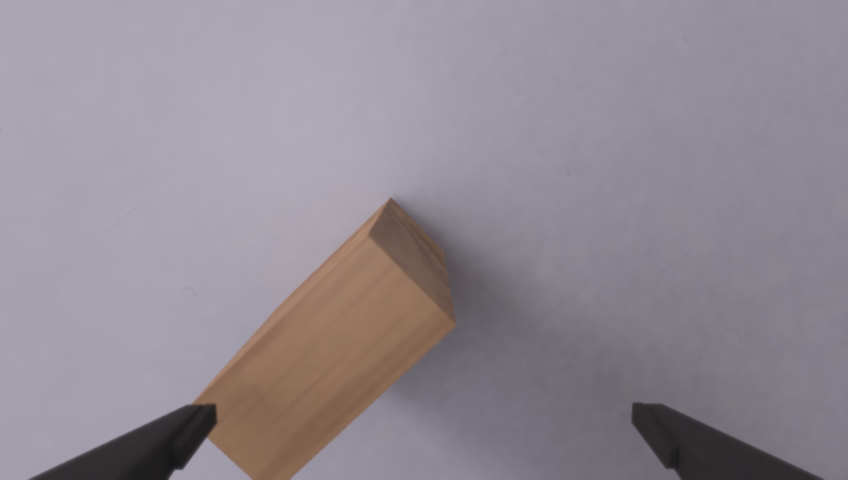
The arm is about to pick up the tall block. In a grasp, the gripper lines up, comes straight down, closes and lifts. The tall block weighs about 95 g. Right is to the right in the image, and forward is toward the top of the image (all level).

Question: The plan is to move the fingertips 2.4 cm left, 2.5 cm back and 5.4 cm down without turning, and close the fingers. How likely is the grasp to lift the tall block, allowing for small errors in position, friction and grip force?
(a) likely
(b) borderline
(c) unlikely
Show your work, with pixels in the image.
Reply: Open fingertips: (198, 415) and (479, 414)
Their height above the table: 6.1 cm
Way in: clear.
The fingers overlap it by 3.5 cm from their tips.
They meet a corner or a slope.
That's too steep for friction to hold.
Answer: c

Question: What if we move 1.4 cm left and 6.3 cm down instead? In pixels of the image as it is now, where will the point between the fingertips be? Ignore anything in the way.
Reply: (375, 321)

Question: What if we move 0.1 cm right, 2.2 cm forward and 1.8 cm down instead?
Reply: (431, 280)
